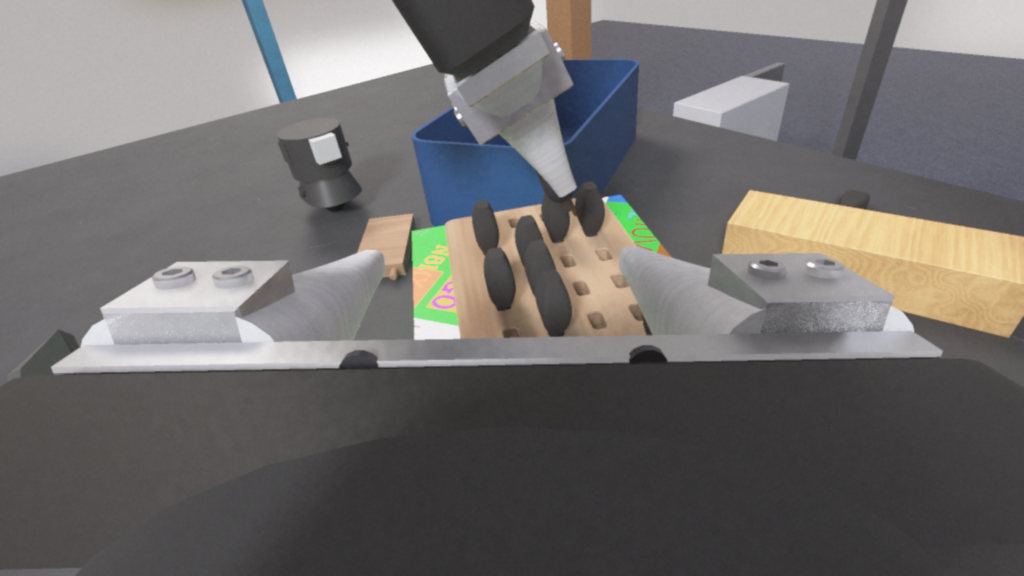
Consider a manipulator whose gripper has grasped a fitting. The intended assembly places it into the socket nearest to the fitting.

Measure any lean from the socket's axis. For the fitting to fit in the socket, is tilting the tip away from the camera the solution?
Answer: No
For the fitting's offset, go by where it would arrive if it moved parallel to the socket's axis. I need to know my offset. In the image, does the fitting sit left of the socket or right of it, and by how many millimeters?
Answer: Right of it, 0.7 mm
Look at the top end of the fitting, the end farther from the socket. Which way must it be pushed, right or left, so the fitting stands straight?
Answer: Right
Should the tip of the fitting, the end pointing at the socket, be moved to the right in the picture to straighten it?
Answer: No
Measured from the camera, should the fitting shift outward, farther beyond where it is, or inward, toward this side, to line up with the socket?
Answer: Outward
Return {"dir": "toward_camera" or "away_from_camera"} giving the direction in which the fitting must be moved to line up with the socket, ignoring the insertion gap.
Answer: {"dir": "away_from_camera"}
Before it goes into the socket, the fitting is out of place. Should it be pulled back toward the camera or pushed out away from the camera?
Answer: Pushed out
